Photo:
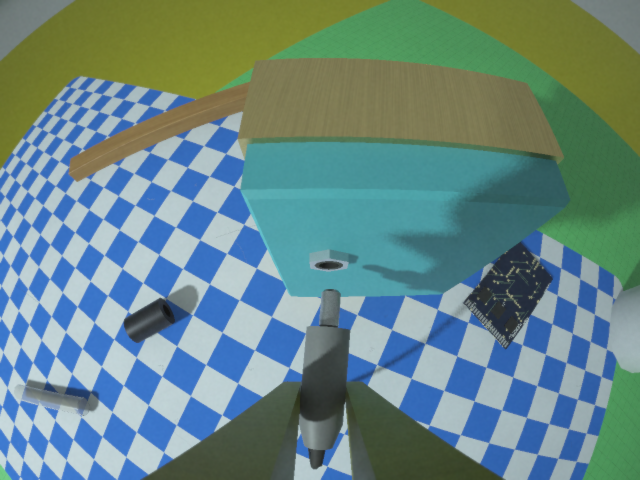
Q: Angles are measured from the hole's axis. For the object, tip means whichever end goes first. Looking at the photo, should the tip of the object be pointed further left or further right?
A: It should be pointed further left.

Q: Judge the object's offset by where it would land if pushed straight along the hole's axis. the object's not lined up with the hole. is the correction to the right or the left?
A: to the left

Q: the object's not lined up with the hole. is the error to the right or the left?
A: to the right
